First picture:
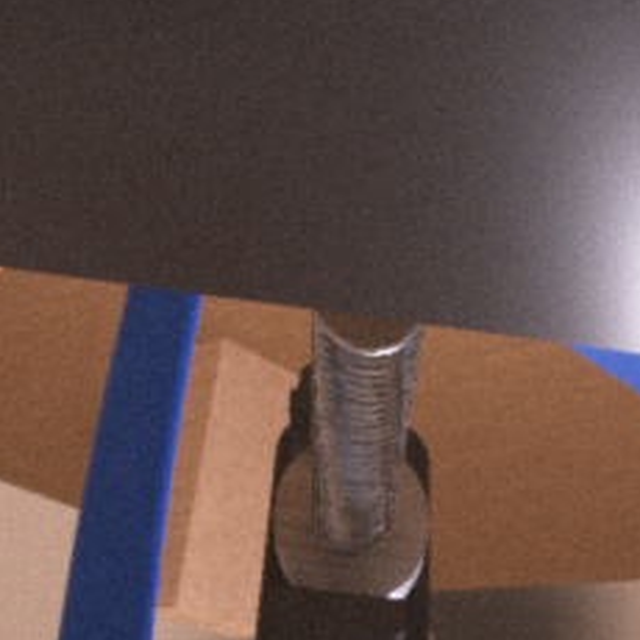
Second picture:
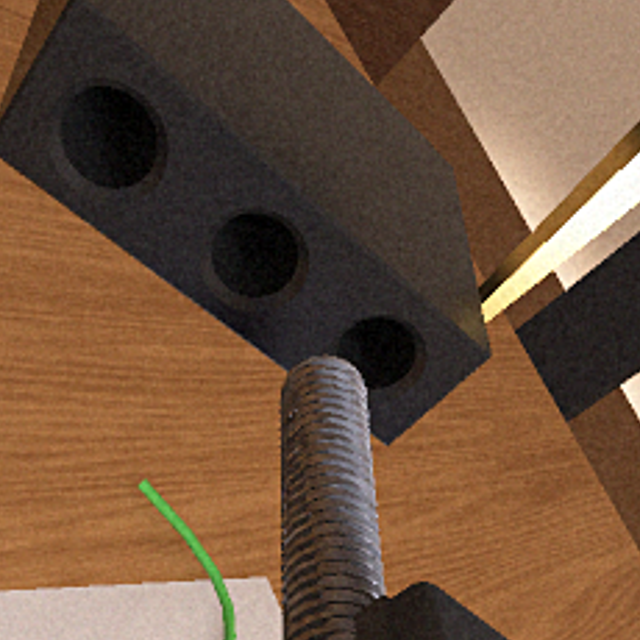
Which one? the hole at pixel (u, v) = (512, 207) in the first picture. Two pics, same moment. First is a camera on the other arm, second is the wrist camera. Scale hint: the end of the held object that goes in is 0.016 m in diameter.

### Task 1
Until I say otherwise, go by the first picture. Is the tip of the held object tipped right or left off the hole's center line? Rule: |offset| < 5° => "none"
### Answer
none
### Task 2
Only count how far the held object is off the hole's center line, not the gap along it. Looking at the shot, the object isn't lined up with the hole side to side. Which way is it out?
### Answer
Left
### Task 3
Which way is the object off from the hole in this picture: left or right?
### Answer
left
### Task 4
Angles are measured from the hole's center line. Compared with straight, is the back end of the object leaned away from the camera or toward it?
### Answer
Toward the camera
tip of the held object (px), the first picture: (369, 296)
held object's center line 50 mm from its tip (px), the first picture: (357, 443)
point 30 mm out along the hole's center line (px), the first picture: (485, 326)
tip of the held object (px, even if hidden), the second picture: (323, 391)
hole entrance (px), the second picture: (376, 360)
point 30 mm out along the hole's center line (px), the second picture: (385, 454)
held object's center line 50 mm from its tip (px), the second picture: (332, 583)
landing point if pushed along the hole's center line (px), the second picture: (319, 313)
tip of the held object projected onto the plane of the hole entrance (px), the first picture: (373, 193)
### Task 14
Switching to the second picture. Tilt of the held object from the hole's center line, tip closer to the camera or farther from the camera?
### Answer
farther
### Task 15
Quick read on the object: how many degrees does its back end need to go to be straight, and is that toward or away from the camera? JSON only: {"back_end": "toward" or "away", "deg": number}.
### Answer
{"back_end": "away", "deg": 2}
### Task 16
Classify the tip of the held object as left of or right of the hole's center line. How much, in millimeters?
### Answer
left, 10.8 mm
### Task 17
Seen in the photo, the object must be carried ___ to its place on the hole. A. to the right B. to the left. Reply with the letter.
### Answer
A
